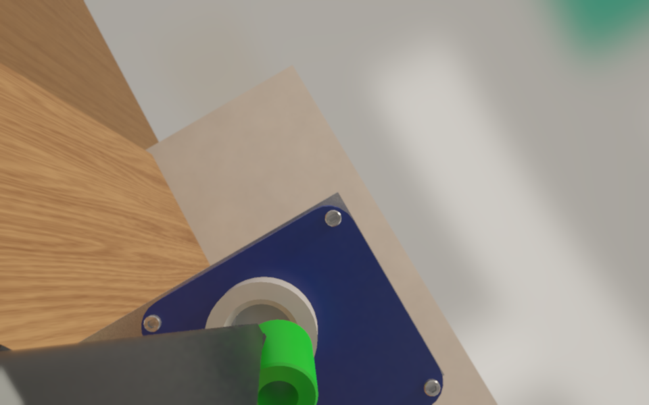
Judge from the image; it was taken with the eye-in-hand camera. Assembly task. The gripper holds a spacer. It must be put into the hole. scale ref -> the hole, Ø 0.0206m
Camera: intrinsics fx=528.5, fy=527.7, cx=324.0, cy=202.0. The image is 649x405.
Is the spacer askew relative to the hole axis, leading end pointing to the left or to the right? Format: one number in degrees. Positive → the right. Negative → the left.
-10
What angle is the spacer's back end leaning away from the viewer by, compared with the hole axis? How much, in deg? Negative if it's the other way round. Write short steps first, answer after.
Leading end at (277, 350)
20 mm back along its center line: (278, 395)
If it were straight, that would be at (271, 374)
The difference has a component of 20.2 px away from the viewer
At about 3.94 px/mm, that's 20.2 / 3.94 = 5.1 mm
Its back end leans asin(5.1 / 20) = 15° that way, so its leading end points toward the viewer
Answer: 15
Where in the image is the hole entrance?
(260, 338)
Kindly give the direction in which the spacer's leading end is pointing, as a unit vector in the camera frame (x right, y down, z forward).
[-0.09, -0.31, 0.95]
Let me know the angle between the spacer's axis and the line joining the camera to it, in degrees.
34
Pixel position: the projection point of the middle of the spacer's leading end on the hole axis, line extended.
(256, 349)
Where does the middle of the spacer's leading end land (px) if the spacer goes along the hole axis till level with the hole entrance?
(280, 339)
